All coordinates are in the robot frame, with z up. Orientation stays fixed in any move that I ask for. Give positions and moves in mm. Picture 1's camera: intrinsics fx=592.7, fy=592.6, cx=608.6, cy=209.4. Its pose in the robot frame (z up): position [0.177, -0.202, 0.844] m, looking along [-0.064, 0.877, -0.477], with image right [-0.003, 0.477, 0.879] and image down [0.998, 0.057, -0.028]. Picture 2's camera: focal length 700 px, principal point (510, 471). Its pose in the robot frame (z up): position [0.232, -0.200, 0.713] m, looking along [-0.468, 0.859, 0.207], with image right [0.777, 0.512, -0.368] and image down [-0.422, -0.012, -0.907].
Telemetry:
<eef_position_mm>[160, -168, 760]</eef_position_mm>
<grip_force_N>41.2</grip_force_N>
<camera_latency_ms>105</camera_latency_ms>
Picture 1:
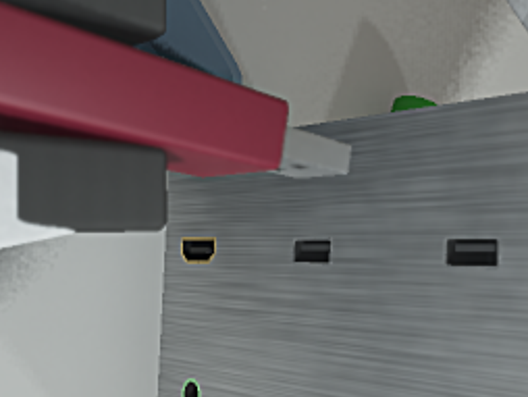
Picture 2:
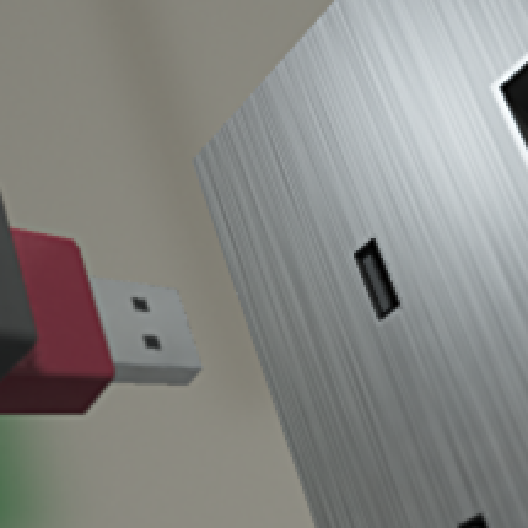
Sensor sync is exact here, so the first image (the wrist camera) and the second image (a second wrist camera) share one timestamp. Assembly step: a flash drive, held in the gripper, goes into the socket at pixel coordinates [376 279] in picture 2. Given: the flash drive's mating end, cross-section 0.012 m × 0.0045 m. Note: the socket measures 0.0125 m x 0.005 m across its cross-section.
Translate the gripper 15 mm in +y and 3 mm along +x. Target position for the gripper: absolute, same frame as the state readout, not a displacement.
[163, -153, 760]
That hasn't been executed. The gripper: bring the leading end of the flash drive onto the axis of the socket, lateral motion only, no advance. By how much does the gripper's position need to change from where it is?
[14, 0, 7]
